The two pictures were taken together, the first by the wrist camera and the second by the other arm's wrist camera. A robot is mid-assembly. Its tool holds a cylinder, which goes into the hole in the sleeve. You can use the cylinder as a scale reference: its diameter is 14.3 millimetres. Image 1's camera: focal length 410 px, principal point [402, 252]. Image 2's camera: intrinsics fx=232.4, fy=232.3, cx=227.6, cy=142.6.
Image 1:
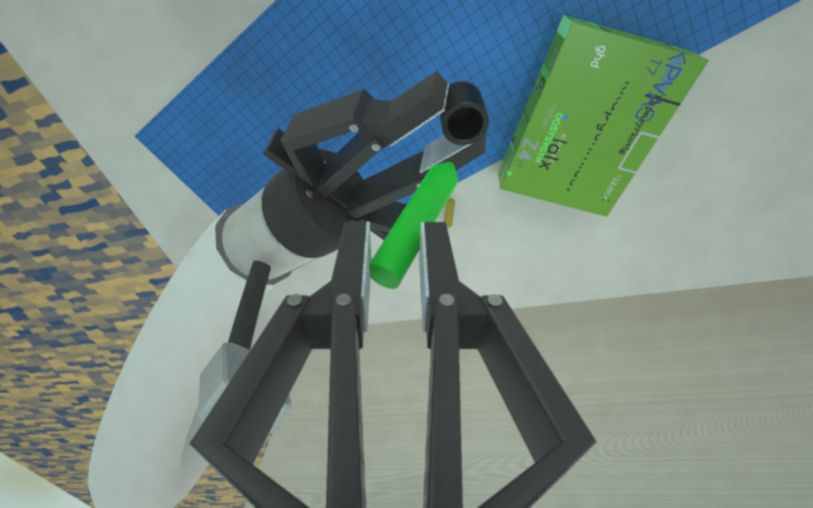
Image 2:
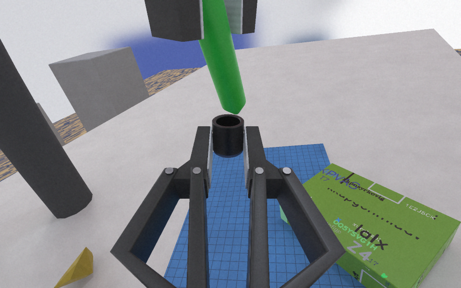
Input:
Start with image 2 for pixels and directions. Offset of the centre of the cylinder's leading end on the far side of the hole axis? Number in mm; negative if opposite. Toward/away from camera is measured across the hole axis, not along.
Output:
-14
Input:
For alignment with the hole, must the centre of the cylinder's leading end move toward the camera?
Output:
no
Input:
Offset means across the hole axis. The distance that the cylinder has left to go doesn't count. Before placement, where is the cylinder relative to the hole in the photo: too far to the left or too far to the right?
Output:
It's too far to the right.
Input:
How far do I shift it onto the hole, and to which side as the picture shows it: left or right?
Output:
5 mm to the left
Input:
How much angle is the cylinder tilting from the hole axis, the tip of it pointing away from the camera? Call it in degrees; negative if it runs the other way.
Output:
25
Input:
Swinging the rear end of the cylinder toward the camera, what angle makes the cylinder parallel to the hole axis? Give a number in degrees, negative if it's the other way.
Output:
-25
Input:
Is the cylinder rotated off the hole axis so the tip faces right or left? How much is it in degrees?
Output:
12 degrees right
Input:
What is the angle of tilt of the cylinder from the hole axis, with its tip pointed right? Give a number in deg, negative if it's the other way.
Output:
12
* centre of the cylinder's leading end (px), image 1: [450, 165]
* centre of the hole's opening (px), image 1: [465, 125]
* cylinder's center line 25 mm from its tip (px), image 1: [428, 200]
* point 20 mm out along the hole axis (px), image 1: [470, 148]
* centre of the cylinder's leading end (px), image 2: [236, 112]
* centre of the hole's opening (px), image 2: [228, 120]
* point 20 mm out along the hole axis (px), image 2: [228, 92]
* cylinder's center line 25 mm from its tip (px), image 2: [227, 80]
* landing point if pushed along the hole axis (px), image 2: [236, 130]
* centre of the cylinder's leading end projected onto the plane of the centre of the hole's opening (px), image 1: [447, 150]
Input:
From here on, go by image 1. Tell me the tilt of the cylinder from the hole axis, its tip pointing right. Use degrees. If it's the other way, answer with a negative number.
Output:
28
